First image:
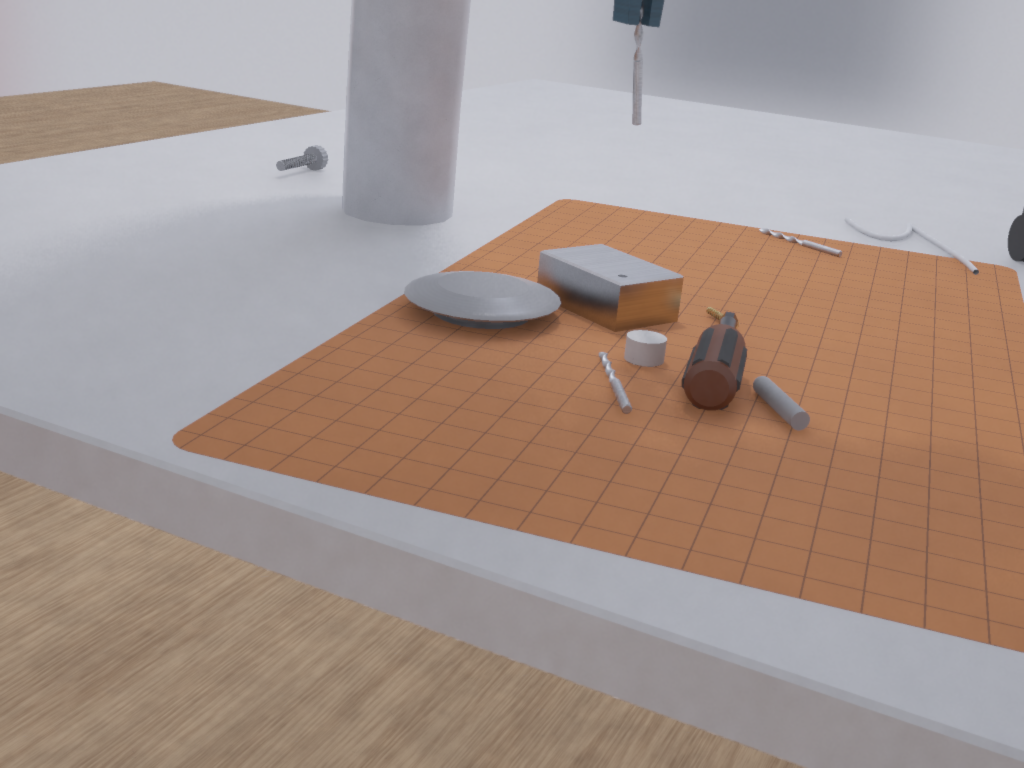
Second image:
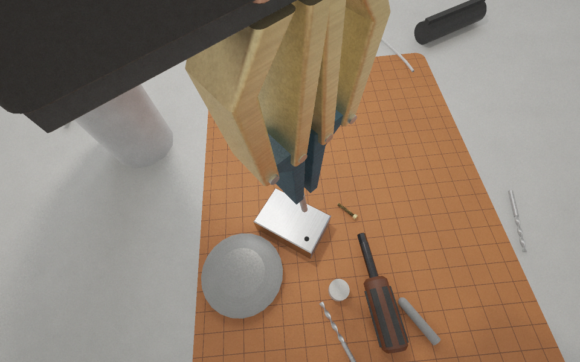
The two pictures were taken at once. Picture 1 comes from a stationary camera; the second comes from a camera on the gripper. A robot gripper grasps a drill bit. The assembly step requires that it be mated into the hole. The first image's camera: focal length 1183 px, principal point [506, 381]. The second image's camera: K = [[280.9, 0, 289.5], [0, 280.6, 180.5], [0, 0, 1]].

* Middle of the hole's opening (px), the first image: [622, 276]
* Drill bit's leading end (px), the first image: [636, 124]
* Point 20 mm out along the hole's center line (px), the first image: [627, 238]
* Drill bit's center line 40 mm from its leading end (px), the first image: [638, 42]
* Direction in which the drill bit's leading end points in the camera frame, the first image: [0.02, 0.92, 0.38]
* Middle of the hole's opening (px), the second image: [306, 238]
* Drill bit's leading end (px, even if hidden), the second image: [304, 209]
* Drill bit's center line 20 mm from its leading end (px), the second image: [302, 200]
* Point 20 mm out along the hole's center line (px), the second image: [306, 232]
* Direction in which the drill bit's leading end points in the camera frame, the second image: [0.12, 0.41, 0.91]
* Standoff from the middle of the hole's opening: 78.2 mm
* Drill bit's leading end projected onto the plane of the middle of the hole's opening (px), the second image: [304, 238]
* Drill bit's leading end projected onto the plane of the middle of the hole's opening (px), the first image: [618, 275]
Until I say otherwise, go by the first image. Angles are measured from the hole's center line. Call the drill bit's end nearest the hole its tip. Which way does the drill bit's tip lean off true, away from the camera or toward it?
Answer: Away
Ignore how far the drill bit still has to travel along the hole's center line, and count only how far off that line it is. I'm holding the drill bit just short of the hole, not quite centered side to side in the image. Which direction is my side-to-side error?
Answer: Leftward.
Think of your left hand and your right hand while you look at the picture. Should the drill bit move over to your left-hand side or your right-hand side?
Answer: It should move over to the right-hand side.
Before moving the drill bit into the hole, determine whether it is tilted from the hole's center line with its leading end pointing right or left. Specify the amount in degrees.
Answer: Right, 6 degrees
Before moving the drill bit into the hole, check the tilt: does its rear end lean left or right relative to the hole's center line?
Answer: Left
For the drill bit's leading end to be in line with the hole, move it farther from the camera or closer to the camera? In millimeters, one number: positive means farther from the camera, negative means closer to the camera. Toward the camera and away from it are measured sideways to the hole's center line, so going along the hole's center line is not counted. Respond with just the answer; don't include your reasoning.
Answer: -0.9
